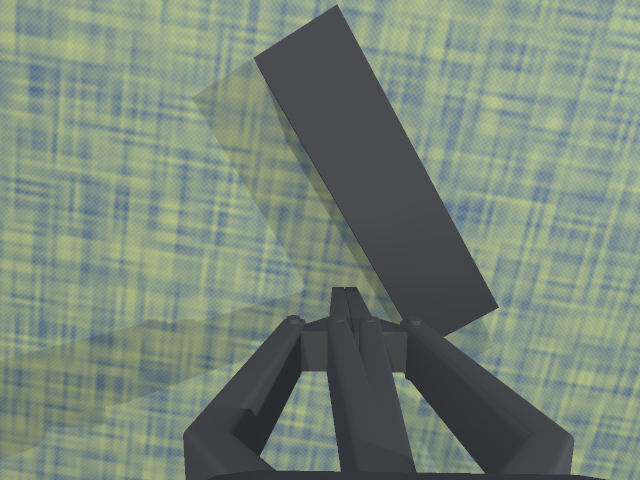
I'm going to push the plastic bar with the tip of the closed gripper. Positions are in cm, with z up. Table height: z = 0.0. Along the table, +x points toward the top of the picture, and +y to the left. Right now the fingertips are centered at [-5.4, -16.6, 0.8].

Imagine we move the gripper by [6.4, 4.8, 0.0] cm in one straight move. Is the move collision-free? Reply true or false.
true

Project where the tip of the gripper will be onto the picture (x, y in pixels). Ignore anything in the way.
[239, 164]

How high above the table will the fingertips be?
0.8 cm

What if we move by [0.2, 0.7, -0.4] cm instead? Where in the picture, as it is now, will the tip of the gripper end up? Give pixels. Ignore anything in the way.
[330, 294]

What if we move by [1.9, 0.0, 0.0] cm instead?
[344, 262]

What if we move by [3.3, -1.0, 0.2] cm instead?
[367, 233]
